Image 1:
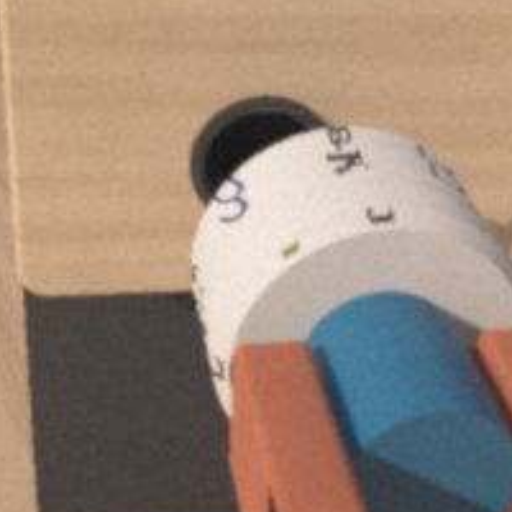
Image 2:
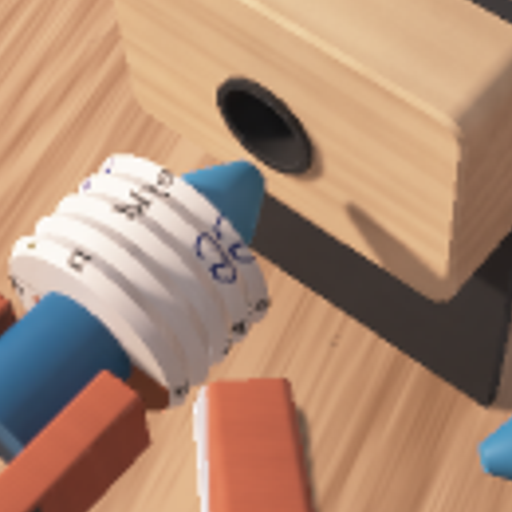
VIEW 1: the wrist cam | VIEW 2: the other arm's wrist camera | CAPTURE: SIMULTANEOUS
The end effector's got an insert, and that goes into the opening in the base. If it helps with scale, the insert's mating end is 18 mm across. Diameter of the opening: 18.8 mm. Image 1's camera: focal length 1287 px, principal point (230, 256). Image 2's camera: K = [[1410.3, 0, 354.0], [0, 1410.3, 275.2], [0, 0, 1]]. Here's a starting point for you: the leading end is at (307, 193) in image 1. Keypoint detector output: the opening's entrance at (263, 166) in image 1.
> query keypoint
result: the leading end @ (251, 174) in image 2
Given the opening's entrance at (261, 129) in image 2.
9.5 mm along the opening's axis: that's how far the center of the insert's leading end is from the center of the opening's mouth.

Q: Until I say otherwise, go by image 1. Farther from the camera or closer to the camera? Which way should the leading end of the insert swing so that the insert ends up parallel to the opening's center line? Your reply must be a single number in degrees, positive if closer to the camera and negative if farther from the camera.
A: 2
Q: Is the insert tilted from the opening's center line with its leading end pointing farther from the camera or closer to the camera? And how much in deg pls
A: Farther, 2°
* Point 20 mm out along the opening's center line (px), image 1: (282, 232)
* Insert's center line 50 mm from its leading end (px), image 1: (387, 384)
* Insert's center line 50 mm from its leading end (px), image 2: (69, 354)
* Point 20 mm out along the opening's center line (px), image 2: (193, 196)
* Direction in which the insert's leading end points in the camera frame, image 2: [0.60, -0.66, 0.46]
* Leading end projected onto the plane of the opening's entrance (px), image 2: (283, 143)
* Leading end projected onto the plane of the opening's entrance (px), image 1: (297, 163)
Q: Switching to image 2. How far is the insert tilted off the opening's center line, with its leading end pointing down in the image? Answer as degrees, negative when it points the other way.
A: 0
